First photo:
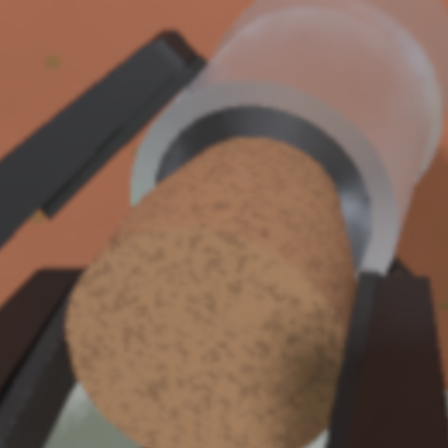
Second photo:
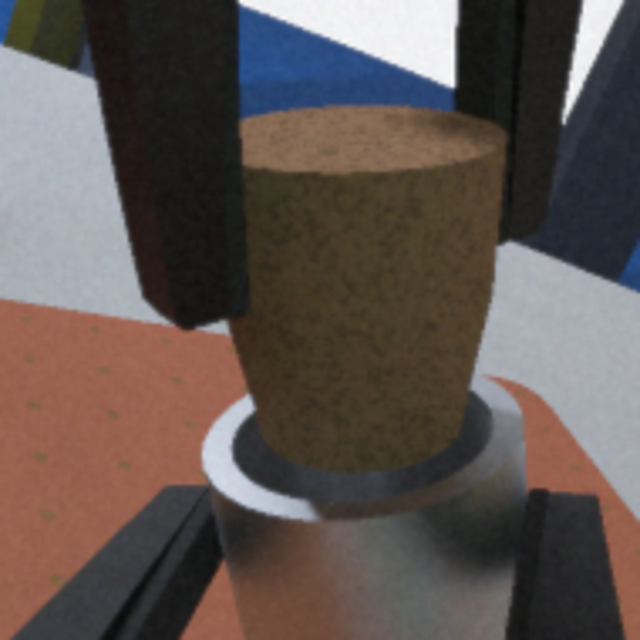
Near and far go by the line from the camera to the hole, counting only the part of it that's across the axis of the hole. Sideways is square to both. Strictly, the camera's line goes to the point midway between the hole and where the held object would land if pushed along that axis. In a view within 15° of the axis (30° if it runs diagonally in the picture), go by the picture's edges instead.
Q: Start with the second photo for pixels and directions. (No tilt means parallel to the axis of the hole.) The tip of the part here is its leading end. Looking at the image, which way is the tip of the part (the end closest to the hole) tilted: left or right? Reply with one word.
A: left

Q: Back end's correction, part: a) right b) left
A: b
